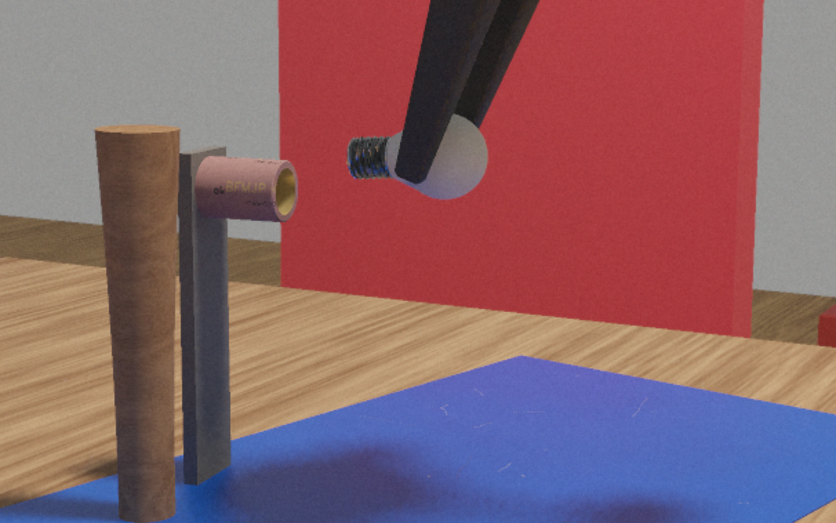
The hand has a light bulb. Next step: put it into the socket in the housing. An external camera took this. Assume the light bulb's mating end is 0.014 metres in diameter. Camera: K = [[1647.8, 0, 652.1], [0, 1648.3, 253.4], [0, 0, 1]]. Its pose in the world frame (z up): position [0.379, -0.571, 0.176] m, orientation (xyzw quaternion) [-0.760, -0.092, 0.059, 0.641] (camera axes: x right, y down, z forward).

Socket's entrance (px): (285, 191)
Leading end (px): (354, 158)
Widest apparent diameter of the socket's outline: 46 px
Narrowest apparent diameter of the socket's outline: 20 px
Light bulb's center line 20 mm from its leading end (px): (412, 156)
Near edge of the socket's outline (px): (275, 191)
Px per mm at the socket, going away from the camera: 1.3
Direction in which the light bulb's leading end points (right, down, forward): [-0.97, 0.01, 0.23]
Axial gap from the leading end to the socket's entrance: 25 mm
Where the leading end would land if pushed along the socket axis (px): (281, 154)
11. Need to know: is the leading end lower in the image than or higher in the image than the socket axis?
Higher
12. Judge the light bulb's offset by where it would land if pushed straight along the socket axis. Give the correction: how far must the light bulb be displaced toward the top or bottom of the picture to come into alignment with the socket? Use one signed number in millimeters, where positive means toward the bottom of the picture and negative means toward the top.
+12 mm
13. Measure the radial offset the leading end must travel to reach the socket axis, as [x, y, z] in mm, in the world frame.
[0.0, 2.7, -12.6]
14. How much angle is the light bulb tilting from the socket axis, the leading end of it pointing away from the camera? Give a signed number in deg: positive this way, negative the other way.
1
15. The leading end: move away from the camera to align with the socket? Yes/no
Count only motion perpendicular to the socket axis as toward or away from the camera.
Yes
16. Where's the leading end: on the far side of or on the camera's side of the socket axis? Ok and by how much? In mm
4 mm to the camera's side
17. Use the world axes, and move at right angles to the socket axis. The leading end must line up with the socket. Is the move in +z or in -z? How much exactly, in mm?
13 mm -z
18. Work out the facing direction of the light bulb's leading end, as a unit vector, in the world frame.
[-1.00, 0.01, -0.07]
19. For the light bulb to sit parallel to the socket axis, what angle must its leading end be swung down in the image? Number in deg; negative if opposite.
-4
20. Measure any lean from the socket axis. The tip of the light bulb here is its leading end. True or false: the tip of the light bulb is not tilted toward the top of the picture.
True
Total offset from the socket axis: 13 mm
